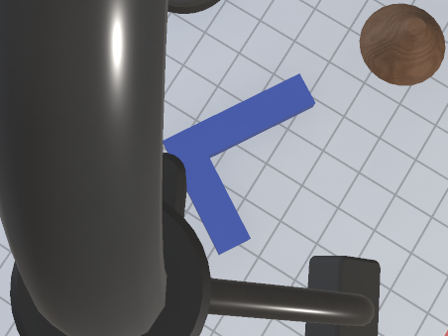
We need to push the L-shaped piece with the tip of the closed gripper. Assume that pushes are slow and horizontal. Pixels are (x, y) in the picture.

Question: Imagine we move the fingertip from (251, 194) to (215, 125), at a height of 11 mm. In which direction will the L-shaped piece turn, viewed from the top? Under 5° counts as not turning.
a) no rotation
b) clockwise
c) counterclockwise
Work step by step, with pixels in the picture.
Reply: In the picture, it goes mostly up.
The center of mass is at (229, 153).
The push's line passes through the center of mass.
Pushing up, through the center of mass, slides it with almost no turn.
Answer: a
